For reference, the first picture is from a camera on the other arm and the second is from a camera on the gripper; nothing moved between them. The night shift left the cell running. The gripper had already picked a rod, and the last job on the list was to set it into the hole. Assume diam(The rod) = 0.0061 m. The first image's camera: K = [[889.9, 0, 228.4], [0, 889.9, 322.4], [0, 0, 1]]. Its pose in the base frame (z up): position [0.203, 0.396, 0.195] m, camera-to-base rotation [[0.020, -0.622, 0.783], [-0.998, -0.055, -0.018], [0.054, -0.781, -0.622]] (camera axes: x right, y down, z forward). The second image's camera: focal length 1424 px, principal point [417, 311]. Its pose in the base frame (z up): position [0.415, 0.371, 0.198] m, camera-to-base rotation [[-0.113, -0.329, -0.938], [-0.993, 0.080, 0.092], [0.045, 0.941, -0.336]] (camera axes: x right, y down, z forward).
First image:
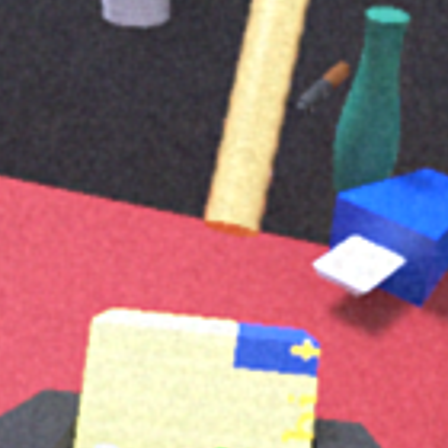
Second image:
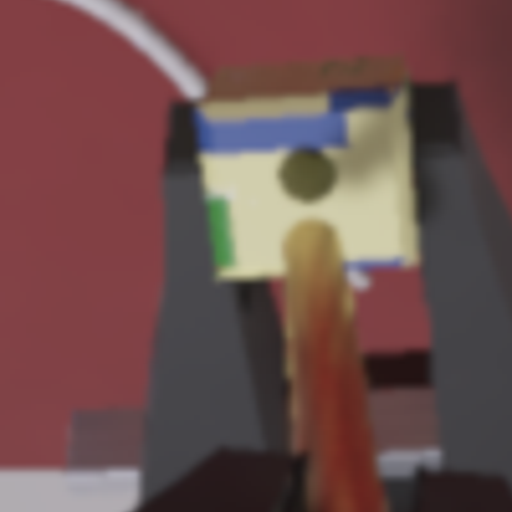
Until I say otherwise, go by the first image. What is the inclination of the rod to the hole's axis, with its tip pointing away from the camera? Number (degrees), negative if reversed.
5
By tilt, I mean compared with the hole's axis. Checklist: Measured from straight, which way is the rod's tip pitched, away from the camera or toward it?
The tip is pitched 5° away from the camera.
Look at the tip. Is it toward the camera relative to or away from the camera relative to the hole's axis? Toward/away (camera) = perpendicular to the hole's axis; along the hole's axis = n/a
toward
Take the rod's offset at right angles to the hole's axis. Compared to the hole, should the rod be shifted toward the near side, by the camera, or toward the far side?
Toward the far side, 4.3 mm.
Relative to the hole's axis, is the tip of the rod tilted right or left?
left
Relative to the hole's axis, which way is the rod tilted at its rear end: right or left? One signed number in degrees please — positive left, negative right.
-6
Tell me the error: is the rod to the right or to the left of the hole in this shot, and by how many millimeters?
To the right, 0.7 millimeters
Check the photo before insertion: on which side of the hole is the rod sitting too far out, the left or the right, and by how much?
The right, 0.7 mm
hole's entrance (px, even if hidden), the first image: [212, 337]
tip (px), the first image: [230, 229]
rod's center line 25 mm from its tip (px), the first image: [278, 10]
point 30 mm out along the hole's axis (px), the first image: [241, 82]
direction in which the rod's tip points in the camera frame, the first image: [-0.21, 0.97, -0.11]
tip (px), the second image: [312, 246]
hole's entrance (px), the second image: [307, 175]
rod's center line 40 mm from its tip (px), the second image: [335, 448]
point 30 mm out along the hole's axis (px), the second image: [283, 268]
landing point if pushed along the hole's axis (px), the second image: [319, 213]
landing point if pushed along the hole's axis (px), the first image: [219, 331]
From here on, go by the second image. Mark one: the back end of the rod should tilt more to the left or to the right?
left
